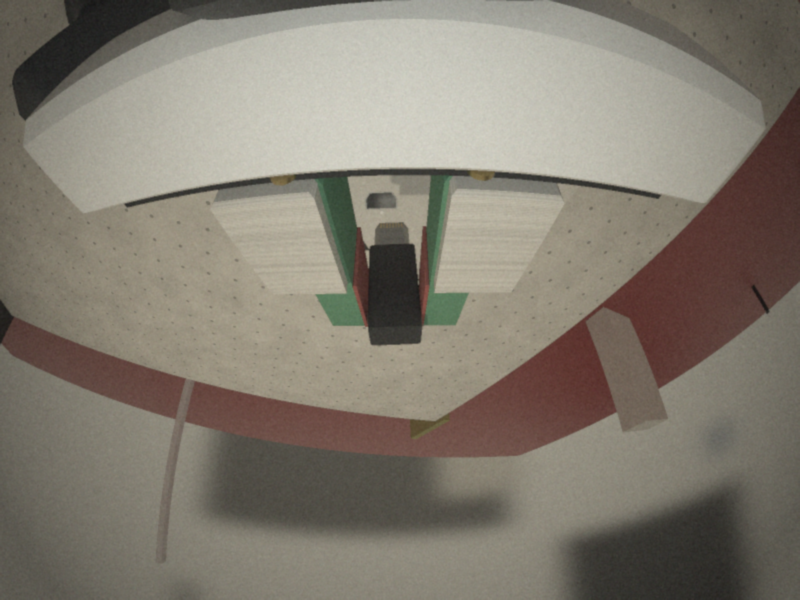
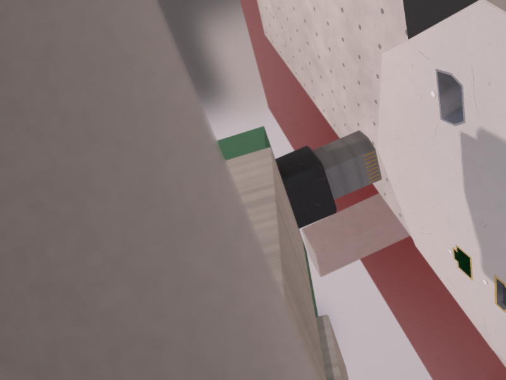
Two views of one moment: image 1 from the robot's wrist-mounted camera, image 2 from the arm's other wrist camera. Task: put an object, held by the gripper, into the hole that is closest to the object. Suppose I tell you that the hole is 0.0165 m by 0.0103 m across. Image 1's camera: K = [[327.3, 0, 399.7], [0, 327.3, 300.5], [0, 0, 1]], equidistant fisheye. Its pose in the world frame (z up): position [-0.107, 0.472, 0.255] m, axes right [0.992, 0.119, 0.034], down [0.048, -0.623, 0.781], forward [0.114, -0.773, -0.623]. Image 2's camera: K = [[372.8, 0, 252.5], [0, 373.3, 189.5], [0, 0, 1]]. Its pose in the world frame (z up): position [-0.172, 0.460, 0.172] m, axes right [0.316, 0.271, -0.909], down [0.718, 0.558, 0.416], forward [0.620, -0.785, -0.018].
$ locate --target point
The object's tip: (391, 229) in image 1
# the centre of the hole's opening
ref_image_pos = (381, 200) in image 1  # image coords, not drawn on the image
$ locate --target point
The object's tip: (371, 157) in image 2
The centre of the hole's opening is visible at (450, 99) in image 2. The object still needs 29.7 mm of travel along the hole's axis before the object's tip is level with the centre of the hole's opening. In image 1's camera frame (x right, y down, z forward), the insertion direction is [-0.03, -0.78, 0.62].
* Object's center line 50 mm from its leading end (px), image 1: (394, 318)
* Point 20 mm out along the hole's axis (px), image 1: (380, 222)
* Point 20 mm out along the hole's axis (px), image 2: (392, 126)
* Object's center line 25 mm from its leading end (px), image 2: (297, 189)
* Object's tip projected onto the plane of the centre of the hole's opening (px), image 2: (458, 118)
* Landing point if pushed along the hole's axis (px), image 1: (390, 196)
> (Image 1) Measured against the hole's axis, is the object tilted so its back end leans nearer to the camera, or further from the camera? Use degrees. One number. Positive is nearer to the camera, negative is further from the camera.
-3
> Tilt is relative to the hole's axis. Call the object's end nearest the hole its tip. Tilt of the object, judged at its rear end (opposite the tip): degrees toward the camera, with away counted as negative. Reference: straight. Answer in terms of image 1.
-3°
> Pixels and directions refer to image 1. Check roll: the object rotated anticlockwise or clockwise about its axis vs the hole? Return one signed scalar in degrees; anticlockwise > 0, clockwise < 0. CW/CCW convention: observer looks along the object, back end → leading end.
0
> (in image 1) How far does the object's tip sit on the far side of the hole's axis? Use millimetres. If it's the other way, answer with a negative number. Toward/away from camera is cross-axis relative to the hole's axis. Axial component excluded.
-2.9
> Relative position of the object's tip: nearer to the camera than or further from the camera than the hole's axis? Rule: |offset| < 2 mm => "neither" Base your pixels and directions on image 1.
Nearer
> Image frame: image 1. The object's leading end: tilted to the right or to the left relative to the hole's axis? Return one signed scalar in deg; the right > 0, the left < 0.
0
